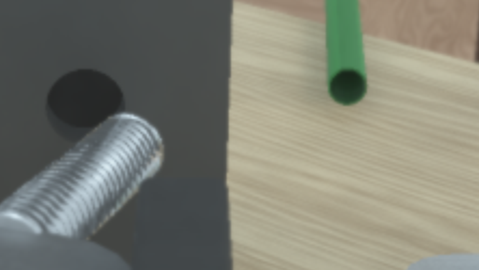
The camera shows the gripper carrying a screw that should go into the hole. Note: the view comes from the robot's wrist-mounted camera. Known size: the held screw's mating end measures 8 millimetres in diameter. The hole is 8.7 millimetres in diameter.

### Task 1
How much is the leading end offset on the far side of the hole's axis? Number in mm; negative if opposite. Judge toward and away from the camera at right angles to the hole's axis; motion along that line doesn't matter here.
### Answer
2.5
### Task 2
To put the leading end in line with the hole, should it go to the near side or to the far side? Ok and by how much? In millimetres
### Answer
near side, 2.5 mm
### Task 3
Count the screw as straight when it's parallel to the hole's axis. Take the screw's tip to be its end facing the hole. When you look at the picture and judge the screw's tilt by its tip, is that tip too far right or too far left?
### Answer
The tip is too far right.
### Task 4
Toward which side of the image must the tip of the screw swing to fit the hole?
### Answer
Left
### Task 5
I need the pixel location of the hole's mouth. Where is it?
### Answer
(85,107)
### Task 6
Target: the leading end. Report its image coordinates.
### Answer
(130,148)
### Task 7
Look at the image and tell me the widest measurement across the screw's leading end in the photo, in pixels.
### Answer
73 px
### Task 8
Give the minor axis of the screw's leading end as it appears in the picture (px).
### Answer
62 px
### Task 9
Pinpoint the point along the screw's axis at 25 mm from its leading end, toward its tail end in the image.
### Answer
(26,238)
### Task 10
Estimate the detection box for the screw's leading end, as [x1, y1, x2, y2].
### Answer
[97, 113, 163, 182]
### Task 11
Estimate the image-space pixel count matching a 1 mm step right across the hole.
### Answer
9.2
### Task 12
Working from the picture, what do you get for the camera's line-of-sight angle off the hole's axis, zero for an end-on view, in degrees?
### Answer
19.2°
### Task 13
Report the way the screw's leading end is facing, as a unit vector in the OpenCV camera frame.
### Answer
[0.36, -0.41, 0.83]
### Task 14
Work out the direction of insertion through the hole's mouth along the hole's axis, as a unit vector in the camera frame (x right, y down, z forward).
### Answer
[-0.07, -0.44, 0.89]
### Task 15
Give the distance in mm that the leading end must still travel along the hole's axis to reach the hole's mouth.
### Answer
7.0 mm
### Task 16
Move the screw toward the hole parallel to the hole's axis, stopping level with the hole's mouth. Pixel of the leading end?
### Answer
(127,125)
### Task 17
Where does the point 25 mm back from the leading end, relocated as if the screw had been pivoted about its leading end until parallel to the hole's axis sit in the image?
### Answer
(143,245)
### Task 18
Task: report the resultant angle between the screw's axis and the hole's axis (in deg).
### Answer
25.3°
